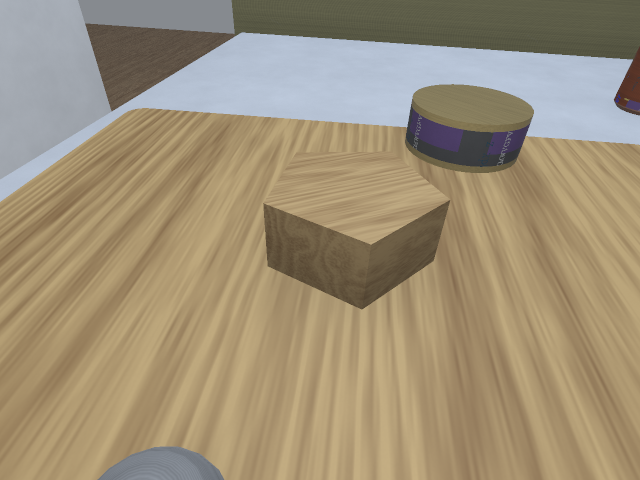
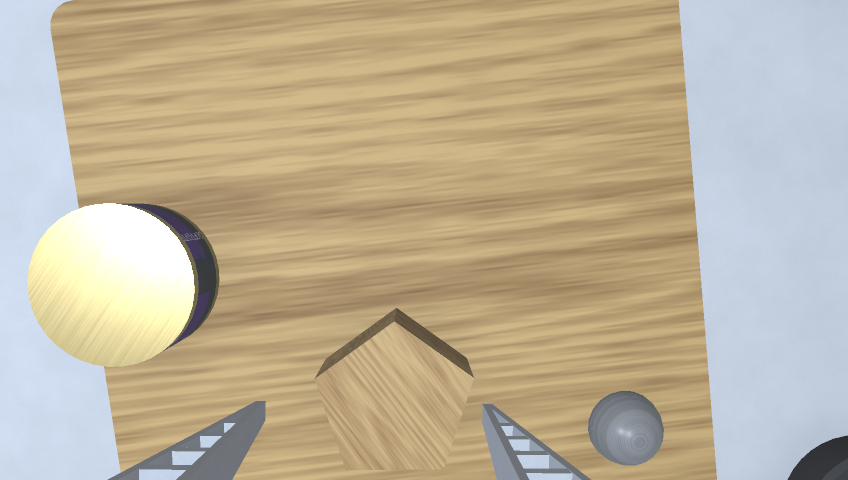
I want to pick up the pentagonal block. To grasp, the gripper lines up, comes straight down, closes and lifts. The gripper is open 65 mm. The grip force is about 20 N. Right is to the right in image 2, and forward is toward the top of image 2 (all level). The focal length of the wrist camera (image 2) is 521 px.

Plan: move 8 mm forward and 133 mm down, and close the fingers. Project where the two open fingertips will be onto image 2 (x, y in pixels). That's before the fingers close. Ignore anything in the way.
(333, 302) and (450, 304)

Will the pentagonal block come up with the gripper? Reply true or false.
false

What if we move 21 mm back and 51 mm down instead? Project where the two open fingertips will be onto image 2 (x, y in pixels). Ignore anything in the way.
(302, 410) and (464, 412)

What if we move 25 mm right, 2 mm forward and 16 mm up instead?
(341, 423) and (580, 426)
